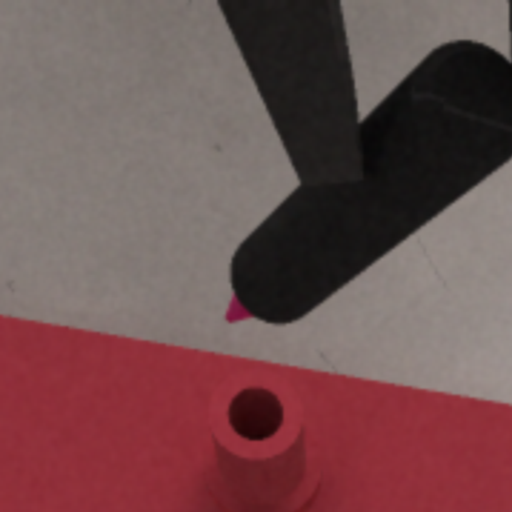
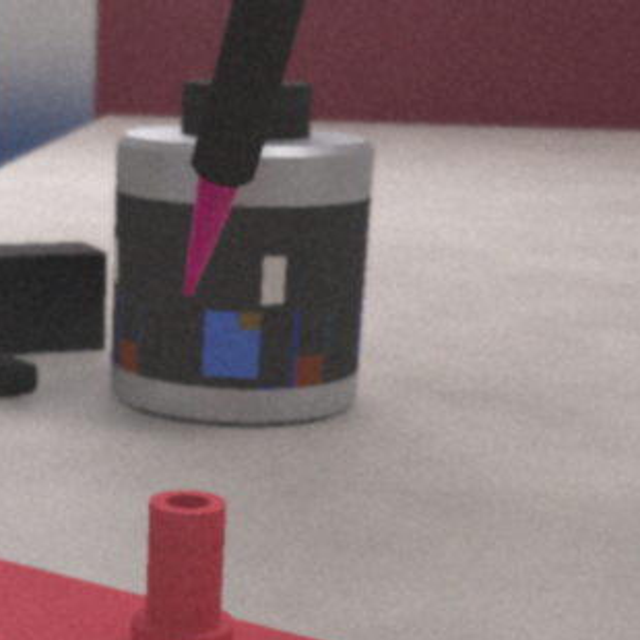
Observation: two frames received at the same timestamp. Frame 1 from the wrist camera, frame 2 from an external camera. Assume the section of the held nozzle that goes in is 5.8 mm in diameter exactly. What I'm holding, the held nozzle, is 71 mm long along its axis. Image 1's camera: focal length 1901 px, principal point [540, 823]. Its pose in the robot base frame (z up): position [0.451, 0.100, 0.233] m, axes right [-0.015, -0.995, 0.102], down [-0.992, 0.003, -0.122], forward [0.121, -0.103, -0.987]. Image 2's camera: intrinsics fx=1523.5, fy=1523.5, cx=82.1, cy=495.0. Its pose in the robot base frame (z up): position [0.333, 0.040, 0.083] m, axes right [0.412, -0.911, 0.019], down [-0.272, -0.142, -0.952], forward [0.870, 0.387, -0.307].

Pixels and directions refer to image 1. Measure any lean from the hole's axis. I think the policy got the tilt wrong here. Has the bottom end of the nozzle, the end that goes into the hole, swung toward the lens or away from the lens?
away
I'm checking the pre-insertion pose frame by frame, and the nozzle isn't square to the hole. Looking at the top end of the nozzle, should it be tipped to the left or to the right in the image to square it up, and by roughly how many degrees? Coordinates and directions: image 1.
To the left, about 15°
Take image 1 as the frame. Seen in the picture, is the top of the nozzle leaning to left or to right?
right
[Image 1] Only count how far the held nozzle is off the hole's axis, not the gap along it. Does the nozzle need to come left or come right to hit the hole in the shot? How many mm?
Right, 1 mm
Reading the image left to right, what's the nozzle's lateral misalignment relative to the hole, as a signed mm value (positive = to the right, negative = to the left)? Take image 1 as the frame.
-1 mm
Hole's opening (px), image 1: [255, 413]
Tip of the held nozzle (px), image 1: [230, 316]
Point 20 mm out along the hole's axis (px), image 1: [247, 350]
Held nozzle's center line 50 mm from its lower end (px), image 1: [380, 185]
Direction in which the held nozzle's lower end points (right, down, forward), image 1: [-0.38, -0.04, 0.92]
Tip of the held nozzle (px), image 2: [188, 293]
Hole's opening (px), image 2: [187, 501]
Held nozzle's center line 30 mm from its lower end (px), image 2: [246, 81]
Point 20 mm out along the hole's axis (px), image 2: [193, 363]
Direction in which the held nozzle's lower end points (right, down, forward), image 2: [-0.21, 0.82, 0.54]
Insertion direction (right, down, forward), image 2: [-0.02, 0.95, 0.31]
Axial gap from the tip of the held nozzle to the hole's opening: 30 mm
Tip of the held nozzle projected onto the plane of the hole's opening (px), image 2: [179, 500]
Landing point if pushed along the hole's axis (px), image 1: [245, 414]
